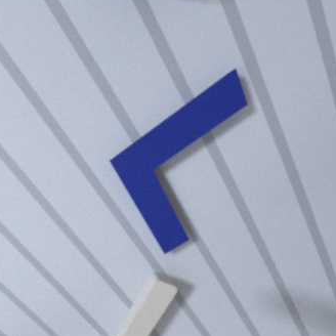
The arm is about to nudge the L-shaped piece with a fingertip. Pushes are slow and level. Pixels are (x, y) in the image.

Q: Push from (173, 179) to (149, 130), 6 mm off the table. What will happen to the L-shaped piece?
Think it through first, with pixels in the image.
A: In the image, it goes mostly up.
The center of mass is at (167, 169).
The push's line passes through the center of mass.
Pushing up, through the center of mass, slides it with almost no turn.
Answer: It slides along with almost no turn.
